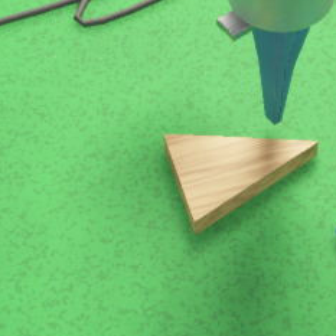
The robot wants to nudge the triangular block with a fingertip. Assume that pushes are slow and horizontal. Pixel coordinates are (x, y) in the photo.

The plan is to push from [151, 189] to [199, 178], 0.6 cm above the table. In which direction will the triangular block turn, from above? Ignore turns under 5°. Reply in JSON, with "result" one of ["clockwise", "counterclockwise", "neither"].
{"result": "neither"}
